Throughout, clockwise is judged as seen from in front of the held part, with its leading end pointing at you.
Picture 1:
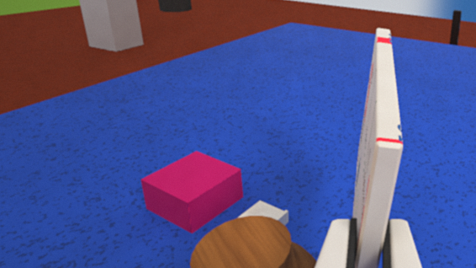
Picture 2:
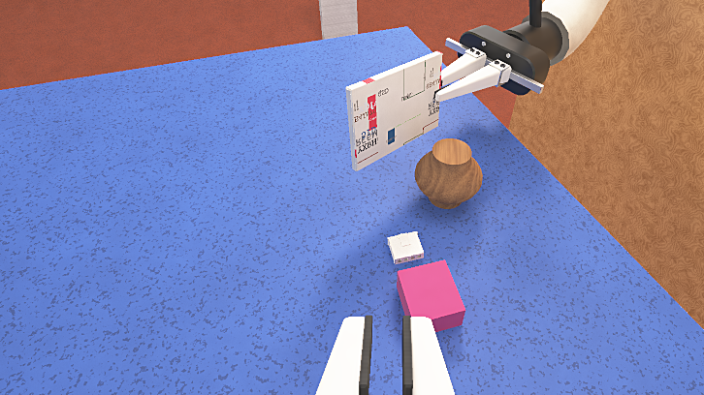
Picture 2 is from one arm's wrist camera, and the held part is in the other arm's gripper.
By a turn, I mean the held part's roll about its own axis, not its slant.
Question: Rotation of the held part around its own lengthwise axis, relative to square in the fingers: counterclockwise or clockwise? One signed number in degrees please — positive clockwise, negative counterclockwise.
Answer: -7
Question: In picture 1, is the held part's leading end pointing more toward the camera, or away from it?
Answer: away
